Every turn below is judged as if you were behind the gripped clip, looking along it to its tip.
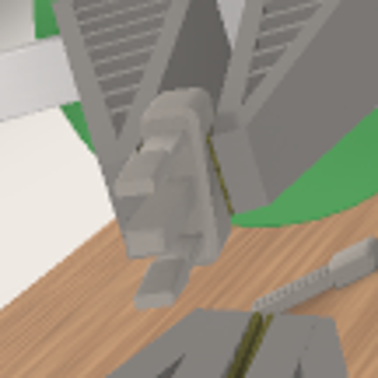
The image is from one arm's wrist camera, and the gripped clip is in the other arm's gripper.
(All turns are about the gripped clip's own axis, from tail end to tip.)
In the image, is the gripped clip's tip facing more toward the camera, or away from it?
Toward
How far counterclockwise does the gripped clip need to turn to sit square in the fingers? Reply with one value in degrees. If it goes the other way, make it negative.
-8
